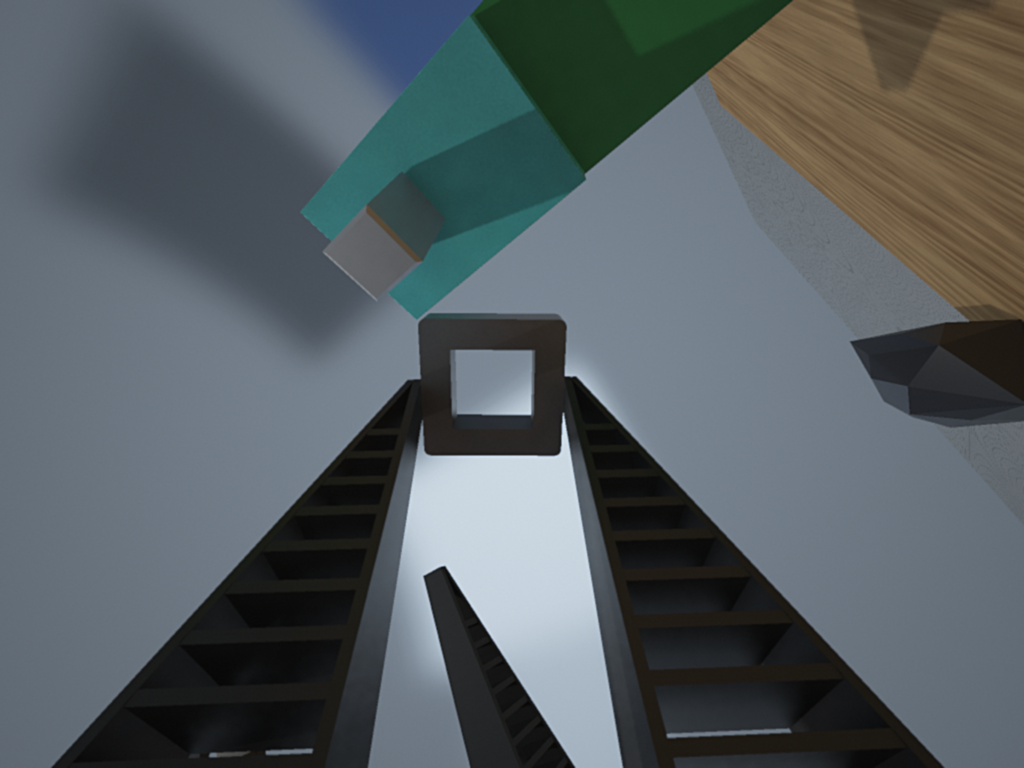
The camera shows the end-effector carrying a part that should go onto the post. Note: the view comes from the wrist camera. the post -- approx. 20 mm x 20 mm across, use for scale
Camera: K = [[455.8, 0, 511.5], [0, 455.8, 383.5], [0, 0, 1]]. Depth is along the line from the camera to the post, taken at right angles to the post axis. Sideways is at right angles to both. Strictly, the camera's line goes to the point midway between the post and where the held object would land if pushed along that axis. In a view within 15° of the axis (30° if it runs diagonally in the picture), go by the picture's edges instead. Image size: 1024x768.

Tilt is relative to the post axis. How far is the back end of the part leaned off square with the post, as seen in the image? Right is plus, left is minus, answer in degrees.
-5°
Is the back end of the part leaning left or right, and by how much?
Left, 5°
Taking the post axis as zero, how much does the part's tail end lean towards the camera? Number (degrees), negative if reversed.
21
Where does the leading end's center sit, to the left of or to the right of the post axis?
Right
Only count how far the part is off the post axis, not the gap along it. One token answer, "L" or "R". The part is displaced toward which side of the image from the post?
R
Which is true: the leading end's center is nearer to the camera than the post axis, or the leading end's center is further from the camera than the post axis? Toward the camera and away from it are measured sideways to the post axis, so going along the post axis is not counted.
Further
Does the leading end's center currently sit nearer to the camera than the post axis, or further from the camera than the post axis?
Further
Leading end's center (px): [493, 378]
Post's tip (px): [371, 258]
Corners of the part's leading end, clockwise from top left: [425, 312], [561, 313], [556, 439], [430, 439]
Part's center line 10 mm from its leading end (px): [492, 389]
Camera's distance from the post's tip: 13.7 cm
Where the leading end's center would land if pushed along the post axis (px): [499, 341]
